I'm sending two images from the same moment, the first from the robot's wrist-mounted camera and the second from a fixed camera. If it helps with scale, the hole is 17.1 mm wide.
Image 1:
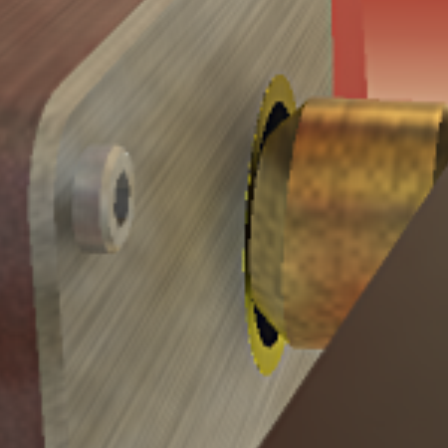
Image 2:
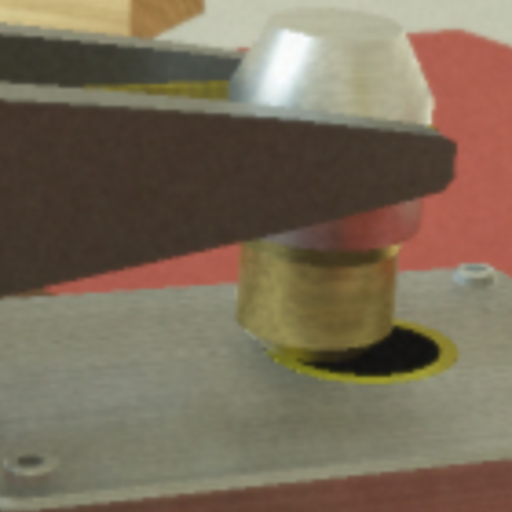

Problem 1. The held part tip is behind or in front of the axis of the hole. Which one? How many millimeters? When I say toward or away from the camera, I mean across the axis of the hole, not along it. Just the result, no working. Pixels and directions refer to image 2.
0 mm
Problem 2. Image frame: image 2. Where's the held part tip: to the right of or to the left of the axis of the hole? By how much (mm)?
Left, 5 mm
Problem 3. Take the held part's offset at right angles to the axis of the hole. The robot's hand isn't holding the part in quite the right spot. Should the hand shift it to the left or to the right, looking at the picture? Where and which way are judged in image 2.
It should shift it to the right.
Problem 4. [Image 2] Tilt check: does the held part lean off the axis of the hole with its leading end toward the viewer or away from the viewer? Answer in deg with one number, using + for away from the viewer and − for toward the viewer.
2
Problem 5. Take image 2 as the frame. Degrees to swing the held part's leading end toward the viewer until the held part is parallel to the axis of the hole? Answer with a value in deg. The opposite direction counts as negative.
2
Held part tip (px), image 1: (266, 219)
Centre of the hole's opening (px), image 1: (275, 223)
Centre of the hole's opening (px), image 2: (361, 347)
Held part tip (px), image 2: (312, 340)
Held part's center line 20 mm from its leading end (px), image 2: (326, 161)
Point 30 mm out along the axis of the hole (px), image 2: (377, 71)
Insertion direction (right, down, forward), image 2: [-0.07, 0.93, 0.35]
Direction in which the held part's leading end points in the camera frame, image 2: [-0.09, 0.92, 0.38]
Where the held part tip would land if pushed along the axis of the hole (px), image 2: (312, 344)
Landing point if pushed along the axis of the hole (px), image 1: (260, 219)
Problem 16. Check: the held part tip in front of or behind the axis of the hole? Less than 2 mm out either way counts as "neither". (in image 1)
In front
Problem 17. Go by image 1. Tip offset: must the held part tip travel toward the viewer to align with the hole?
No
